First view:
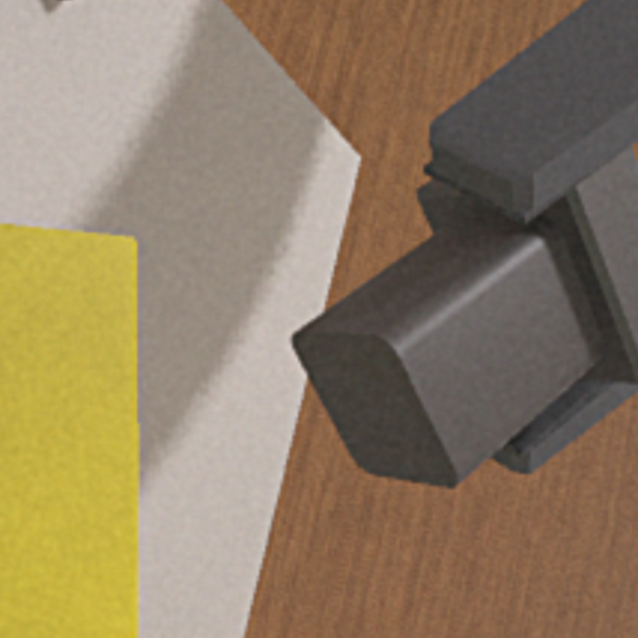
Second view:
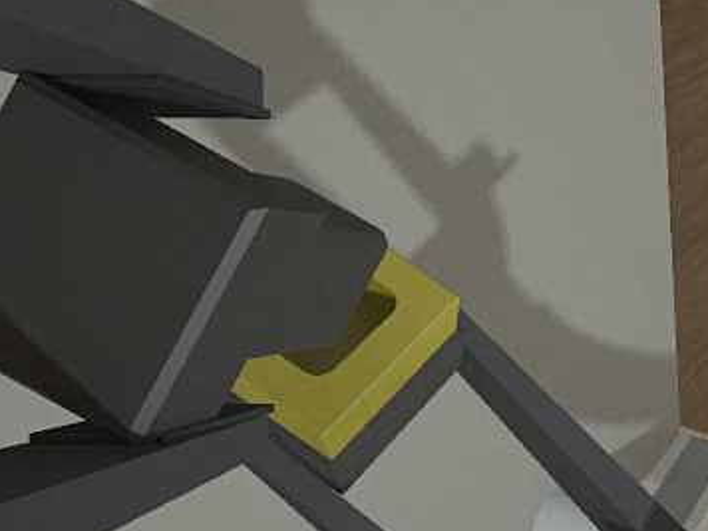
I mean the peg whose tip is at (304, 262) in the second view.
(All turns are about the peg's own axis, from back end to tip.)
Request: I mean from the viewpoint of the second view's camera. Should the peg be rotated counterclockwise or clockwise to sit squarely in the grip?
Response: counterclockwise
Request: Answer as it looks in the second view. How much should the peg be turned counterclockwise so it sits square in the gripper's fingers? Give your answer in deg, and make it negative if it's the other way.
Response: 29
